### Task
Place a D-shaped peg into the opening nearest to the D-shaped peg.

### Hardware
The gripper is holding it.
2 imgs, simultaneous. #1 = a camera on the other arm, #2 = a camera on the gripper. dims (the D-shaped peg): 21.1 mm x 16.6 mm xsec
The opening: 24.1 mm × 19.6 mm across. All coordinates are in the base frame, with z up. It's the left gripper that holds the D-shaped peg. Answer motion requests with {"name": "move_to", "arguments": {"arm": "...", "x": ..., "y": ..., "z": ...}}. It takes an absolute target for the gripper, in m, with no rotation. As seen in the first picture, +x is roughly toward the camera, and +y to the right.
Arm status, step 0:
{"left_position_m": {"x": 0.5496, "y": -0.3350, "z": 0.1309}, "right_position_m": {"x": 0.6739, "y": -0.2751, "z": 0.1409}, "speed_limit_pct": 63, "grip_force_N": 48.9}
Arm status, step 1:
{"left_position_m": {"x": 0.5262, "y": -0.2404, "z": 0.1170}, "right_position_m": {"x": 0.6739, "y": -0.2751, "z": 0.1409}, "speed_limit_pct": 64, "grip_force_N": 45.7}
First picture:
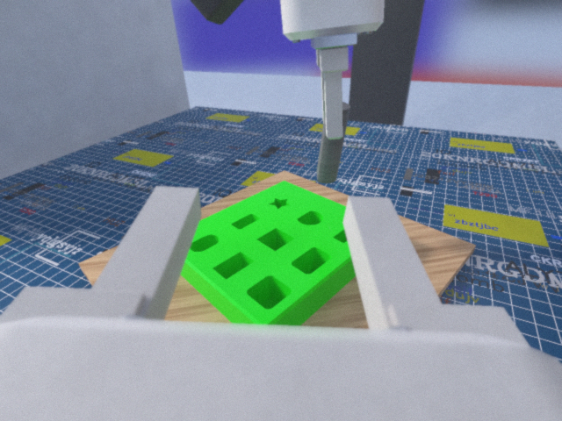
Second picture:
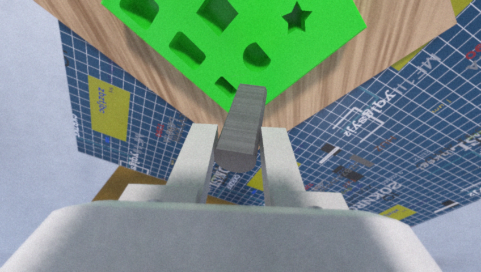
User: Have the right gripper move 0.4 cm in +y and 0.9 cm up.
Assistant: {"name": "move_to", "arguments": {"arm": "right", "x": 0.6739, "y": -0.2711, "z": 0.1499}}

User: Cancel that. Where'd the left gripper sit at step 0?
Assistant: {"x": 0.5496, "y": -0.3350, "z": 0.1309}
